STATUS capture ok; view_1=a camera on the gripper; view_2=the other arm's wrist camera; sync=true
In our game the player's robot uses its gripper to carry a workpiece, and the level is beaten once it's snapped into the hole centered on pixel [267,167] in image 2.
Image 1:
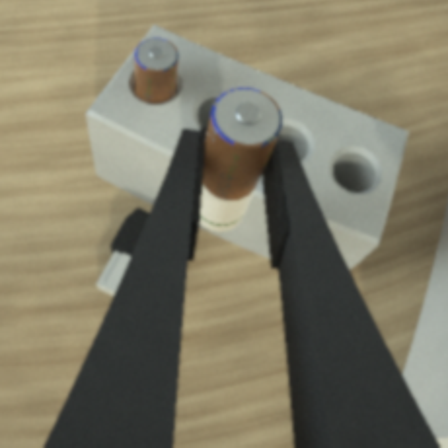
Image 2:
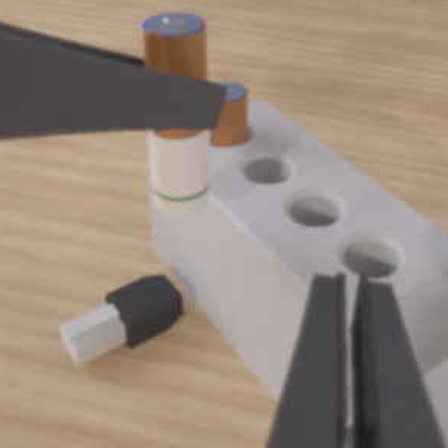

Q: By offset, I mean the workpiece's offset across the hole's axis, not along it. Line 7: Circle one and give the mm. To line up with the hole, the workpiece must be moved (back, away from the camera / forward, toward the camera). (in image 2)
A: Back, away from the camera, 31.7 mm
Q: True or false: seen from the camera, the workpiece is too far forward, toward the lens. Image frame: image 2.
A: True
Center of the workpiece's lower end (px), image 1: (218, 208)
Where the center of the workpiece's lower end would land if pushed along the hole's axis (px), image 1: (214, 222)
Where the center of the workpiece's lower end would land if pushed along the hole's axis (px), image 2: (183, 235)
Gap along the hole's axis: 11.7 mm
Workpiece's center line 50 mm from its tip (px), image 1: (247, 115)
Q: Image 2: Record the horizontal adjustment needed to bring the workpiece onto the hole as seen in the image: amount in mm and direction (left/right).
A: 23.9 mm right
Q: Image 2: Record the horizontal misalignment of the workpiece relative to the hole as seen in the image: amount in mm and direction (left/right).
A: 23.9 mm left
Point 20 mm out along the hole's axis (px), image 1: (227, 77)
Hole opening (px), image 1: (220, 112)
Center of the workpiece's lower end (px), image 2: (182, 200)
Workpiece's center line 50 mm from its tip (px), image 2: (174, 22)
